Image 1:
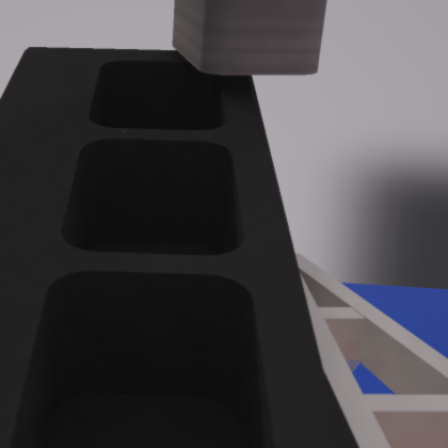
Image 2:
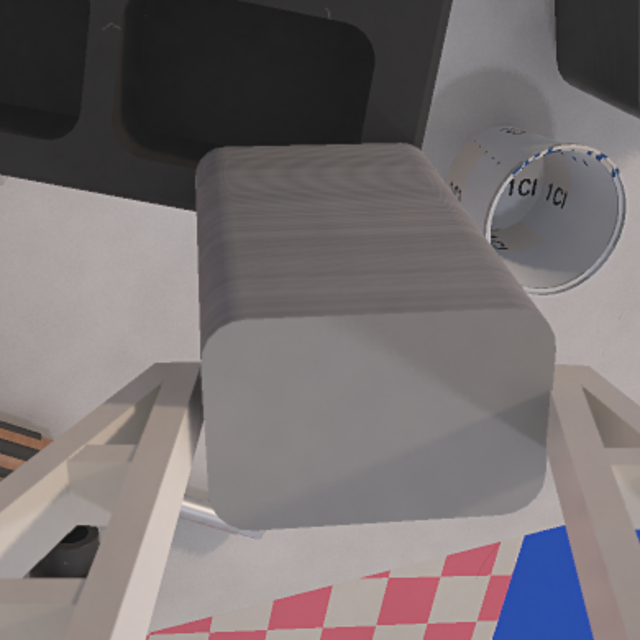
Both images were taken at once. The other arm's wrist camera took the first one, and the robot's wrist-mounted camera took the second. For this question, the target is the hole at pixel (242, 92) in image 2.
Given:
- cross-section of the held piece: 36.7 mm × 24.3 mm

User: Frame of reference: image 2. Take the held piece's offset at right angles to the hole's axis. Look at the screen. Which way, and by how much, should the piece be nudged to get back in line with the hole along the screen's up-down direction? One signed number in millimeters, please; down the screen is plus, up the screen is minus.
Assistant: -19.6 mm
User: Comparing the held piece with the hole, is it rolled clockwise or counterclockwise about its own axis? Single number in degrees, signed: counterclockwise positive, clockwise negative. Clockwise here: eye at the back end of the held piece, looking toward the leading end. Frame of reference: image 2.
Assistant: 11
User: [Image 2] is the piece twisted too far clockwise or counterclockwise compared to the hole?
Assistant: counterclockwise
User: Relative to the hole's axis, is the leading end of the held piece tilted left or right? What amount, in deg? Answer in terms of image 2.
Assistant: left, 7°
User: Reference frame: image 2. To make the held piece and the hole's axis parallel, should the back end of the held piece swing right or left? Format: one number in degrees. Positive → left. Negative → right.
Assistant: 7
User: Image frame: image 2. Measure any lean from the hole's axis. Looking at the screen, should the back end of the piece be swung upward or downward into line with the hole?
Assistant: upward
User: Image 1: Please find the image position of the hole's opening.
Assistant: (158, 91)
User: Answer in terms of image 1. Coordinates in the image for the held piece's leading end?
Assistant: (239, 57)
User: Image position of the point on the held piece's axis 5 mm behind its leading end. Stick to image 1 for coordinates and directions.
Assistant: (241, 33)
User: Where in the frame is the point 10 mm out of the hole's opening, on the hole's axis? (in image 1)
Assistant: (160, 42)
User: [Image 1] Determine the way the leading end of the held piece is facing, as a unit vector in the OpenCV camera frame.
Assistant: [-0.03, 0.90, 0.44]
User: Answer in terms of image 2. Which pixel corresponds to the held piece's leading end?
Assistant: (314, 221)
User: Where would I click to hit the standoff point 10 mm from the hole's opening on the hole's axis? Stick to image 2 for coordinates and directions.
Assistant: (236, 102)
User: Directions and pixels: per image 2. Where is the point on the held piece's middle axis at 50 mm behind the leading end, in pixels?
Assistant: (353, 339)
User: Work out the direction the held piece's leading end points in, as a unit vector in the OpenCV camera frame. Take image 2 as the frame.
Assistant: [-0.14, -0.44, 0.89]
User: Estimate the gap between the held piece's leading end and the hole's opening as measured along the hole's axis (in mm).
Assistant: 2.8 mm
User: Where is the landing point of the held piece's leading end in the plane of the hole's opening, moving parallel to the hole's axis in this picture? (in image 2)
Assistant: (315, 217)
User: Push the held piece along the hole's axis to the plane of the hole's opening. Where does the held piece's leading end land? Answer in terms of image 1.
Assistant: (238, 70)
